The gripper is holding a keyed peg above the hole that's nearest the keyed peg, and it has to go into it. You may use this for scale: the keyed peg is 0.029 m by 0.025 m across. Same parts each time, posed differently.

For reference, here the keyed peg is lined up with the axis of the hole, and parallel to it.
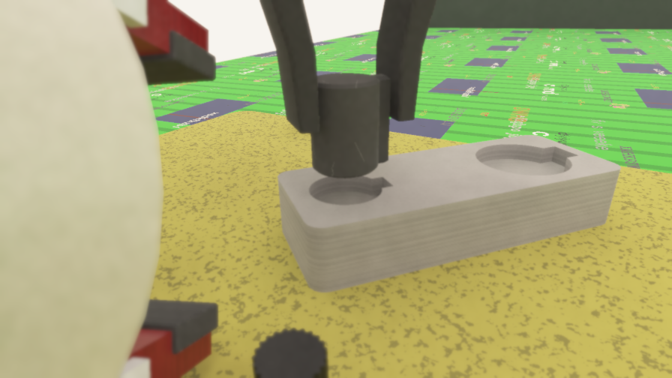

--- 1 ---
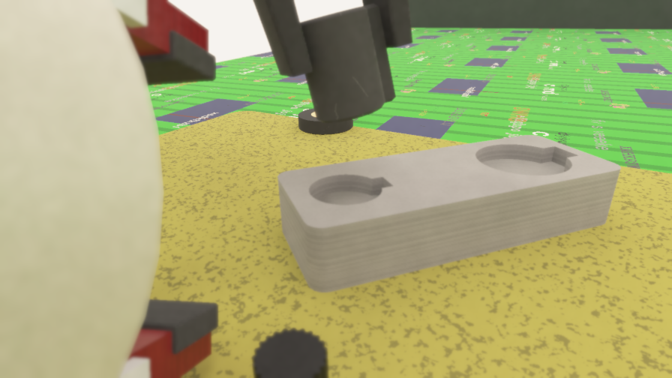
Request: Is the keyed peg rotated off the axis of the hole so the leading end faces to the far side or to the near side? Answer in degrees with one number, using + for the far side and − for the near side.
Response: -3

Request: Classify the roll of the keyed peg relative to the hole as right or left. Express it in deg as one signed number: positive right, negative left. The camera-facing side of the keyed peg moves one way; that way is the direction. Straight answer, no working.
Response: 0

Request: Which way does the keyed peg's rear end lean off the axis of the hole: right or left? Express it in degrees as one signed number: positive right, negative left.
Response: -12

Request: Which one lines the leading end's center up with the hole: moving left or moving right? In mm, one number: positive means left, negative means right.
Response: +2.5

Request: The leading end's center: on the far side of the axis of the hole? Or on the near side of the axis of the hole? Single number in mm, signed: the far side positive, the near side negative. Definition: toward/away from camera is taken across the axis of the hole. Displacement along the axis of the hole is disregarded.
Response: -1.7

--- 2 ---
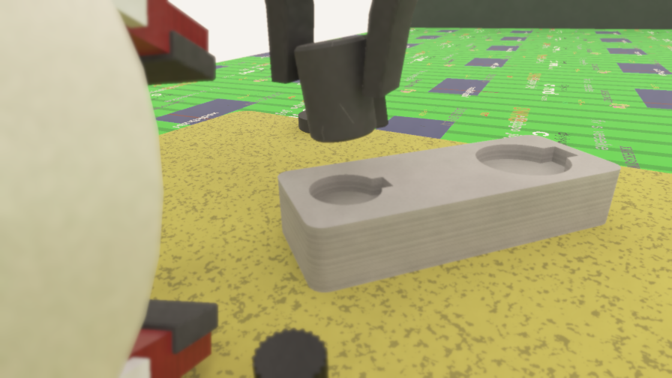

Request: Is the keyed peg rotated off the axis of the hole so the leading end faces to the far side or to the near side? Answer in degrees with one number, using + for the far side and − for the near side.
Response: -2

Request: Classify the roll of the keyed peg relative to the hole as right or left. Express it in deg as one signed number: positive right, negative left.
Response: -13

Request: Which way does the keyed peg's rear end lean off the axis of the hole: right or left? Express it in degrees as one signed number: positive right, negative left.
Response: -8

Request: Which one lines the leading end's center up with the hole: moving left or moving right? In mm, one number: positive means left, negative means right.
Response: -0.2

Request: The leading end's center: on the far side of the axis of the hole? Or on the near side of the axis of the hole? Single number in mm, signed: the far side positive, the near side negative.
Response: +2.7

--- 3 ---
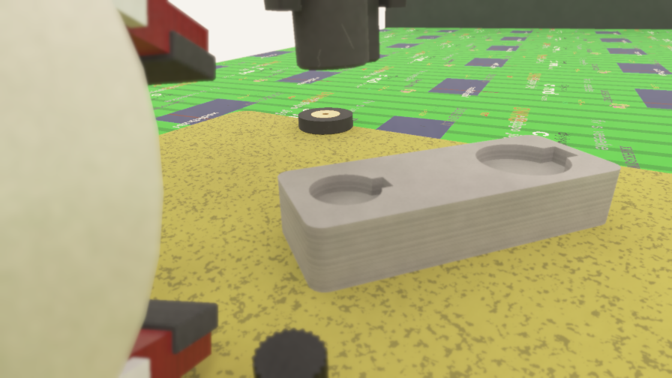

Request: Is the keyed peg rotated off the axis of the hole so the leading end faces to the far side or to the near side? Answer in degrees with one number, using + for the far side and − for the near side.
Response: -2

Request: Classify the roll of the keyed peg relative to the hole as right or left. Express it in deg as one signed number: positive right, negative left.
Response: +2

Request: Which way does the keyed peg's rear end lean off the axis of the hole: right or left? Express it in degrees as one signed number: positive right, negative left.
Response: -2

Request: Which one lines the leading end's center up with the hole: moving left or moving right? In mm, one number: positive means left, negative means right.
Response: -3.6

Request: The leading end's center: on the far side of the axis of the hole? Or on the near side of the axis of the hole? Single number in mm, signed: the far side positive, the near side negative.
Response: +1.2
